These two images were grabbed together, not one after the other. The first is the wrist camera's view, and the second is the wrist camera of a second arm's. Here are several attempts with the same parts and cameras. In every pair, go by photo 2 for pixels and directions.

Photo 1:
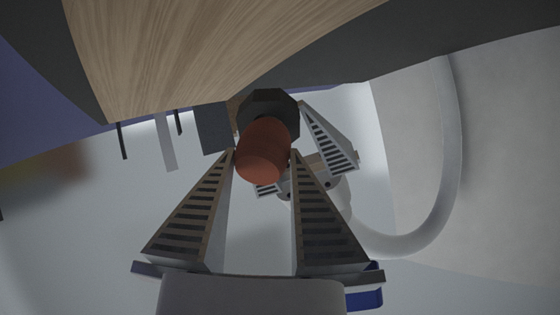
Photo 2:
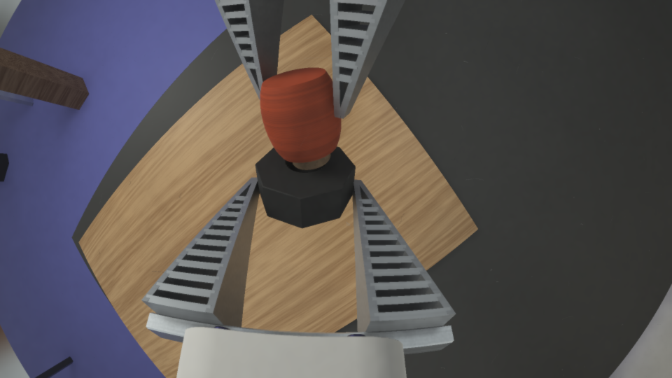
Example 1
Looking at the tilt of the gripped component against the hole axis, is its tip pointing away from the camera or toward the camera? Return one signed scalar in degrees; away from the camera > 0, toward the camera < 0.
-2

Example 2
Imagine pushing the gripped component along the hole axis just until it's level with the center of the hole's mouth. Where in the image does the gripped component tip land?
(311, 162)

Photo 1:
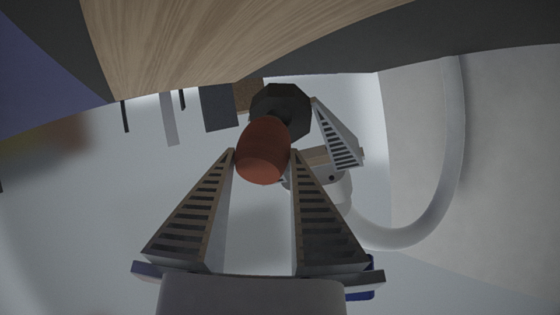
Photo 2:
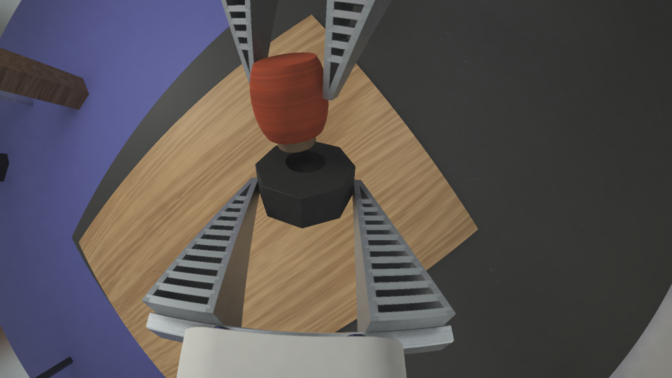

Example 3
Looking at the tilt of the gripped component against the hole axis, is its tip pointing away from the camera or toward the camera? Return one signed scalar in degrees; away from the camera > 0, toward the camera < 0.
-1

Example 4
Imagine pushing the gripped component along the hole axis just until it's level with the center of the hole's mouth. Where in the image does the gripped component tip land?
(297, 156)

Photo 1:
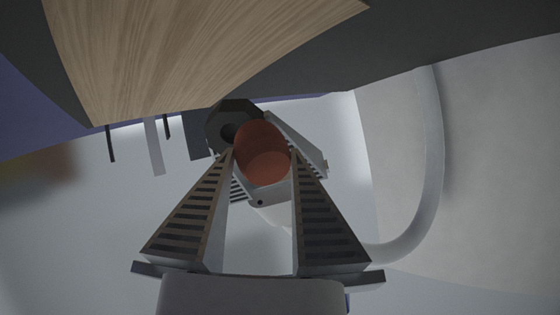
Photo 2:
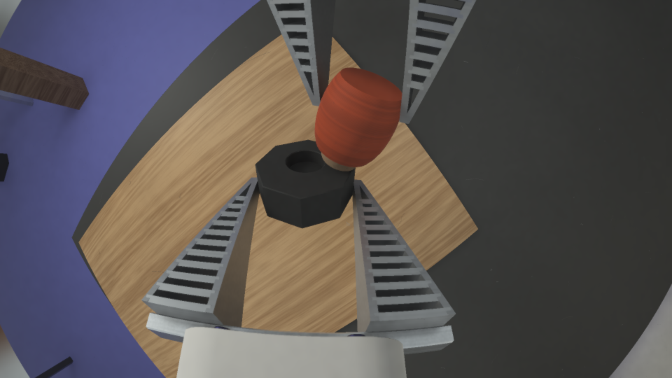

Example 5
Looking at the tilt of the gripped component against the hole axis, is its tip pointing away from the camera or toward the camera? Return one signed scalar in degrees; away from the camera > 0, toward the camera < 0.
6

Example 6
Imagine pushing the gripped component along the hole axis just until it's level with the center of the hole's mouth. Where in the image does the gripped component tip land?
(339, 162)

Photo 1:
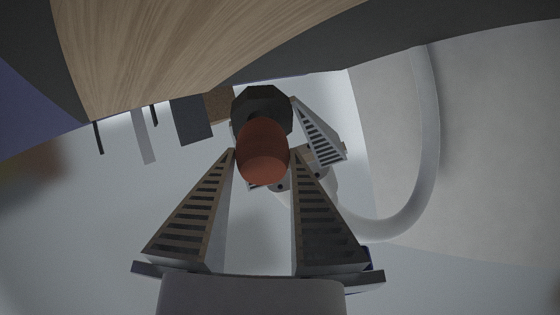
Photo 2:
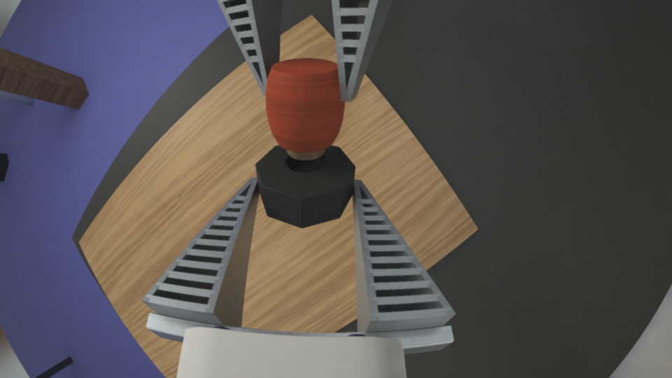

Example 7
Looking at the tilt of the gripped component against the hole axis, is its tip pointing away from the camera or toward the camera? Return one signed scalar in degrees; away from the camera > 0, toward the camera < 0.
0

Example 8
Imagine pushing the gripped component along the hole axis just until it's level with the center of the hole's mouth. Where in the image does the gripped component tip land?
(306, 160)

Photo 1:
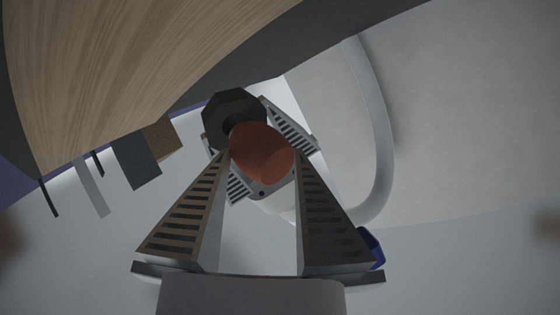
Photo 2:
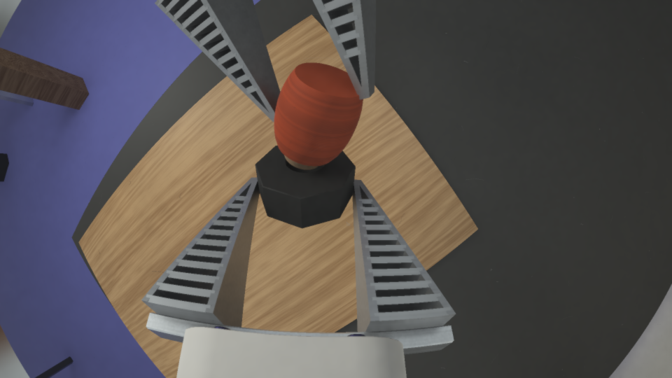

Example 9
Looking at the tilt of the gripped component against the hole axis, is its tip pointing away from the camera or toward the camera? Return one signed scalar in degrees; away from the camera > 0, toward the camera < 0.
9

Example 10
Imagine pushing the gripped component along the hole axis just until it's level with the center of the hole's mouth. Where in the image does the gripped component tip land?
(303, 165)
